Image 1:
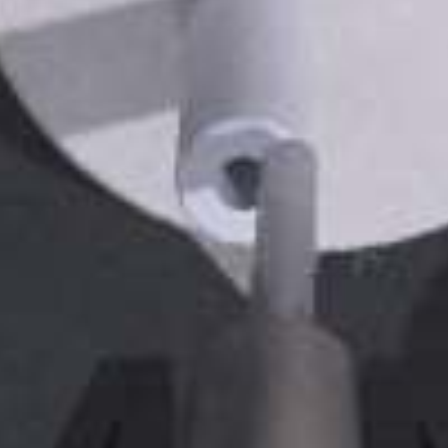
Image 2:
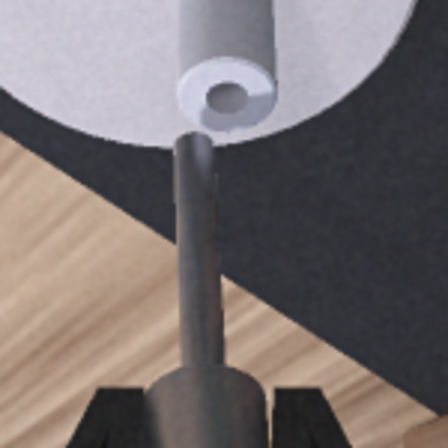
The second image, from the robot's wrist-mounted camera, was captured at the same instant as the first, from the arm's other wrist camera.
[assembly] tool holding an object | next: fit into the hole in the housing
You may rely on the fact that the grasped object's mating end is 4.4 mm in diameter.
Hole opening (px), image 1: (243, 183)
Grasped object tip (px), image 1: (290, 164)
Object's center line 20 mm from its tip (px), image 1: (282, 288)
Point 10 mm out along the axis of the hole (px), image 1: (242, 241)
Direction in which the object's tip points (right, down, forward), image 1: [0.04, -0.45, 0.89]
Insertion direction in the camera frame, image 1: [0.00, -0.45, 0.89]
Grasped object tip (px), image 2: (194, 146)
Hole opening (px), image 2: (227, 98)
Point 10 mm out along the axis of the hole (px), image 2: (228, 163)
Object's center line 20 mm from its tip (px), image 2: (199, 285)
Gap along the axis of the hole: 3.9 mm
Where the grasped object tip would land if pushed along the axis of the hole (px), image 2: (194, 122)
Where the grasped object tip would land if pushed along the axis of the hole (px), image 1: (289, 143)
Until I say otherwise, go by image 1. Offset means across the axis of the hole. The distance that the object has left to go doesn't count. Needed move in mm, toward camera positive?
-3.6 mm
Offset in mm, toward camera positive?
3.6 mm
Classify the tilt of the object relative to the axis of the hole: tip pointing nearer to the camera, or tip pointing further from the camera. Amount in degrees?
0°
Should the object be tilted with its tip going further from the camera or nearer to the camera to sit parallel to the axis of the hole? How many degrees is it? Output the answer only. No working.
0°
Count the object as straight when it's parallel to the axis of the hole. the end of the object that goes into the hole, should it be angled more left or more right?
left
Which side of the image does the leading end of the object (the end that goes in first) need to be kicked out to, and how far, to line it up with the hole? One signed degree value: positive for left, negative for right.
2°
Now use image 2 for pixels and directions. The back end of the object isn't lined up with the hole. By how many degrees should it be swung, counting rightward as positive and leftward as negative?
-2°
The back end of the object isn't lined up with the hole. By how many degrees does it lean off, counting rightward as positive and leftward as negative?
+2°
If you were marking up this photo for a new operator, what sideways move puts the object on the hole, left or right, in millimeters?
Right, 3.6 mm
